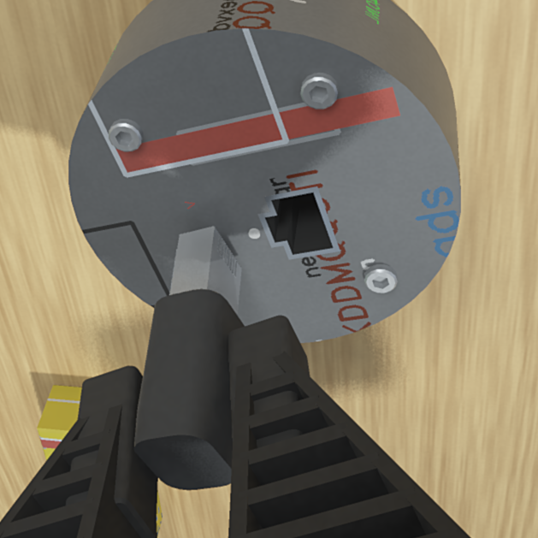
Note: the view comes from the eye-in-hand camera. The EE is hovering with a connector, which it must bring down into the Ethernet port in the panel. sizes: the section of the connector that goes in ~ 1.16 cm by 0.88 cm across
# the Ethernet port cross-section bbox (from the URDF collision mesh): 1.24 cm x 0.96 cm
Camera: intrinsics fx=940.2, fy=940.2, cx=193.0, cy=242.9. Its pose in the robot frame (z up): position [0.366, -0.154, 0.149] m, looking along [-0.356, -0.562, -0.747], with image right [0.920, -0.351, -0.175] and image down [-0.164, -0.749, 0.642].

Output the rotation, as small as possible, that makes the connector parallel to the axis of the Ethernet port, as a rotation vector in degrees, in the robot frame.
[-9, -1, 0]
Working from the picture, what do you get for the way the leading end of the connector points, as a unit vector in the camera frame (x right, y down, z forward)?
[0.10, -0.75, 0.66]
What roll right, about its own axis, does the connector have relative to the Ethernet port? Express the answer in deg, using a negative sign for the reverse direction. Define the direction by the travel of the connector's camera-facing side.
-3.5
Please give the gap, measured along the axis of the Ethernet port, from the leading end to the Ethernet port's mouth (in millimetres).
3.2
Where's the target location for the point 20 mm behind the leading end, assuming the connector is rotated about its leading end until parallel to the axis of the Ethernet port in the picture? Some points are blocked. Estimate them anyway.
(190, 332)
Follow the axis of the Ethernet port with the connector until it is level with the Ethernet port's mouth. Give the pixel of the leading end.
(214, 238)
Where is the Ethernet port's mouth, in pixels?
(302, 224)
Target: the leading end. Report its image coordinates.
(211, 250)
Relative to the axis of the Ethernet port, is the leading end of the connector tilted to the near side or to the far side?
Near side
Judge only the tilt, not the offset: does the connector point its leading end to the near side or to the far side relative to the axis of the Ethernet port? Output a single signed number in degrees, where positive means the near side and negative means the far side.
7.6
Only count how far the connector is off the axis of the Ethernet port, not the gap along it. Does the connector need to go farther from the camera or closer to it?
Closer to the camera, by 7.1 mm.
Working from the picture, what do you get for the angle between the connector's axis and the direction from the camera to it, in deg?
49.3
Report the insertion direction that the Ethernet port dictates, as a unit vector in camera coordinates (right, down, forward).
[0.17, -0.64, 0.75]
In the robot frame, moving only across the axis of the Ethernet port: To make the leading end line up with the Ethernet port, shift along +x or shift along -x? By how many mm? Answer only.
16.1 mm +x
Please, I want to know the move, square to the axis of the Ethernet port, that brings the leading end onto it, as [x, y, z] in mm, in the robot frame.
[16.1, -0.3, 0.0]
